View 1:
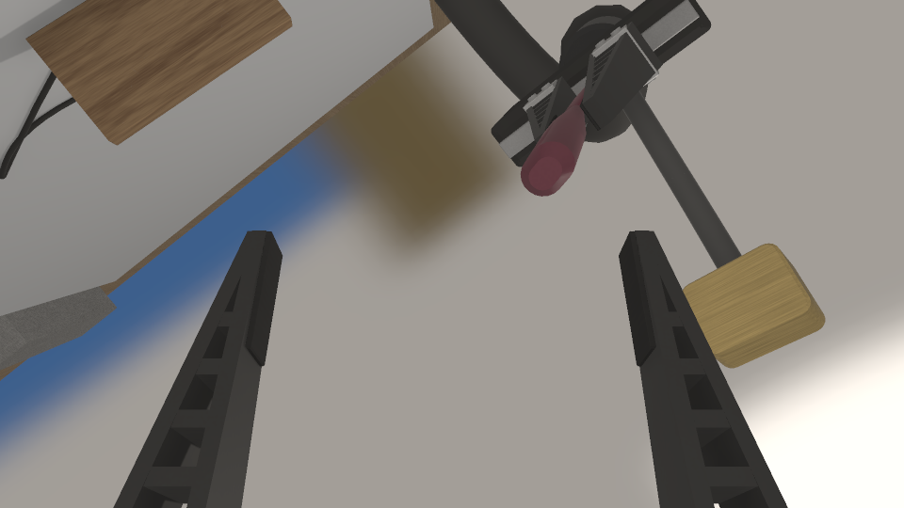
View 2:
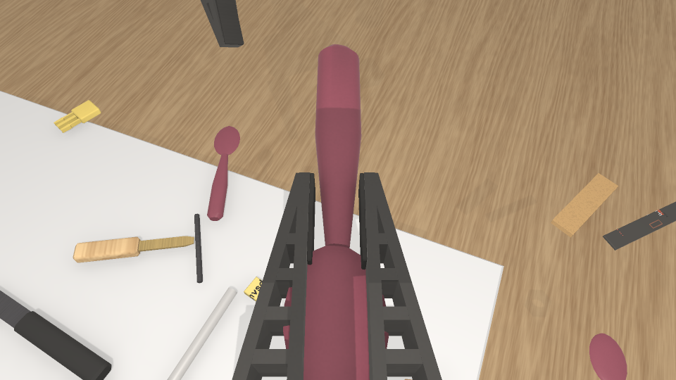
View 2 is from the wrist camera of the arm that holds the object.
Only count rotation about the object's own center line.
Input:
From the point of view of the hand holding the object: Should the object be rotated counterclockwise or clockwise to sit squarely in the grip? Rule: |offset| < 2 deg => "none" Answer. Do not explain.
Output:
counterclockwise

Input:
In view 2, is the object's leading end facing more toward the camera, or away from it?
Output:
away

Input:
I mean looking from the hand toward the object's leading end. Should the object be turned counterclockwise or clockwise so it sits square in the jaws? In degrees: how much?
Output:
counterclockwise, 14 deg

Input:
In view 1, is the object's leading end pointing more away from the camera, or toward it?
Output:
toward

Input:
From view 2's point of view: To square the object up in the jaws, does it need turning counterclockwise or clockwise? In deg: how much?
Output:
counterclockwise, 14 deg
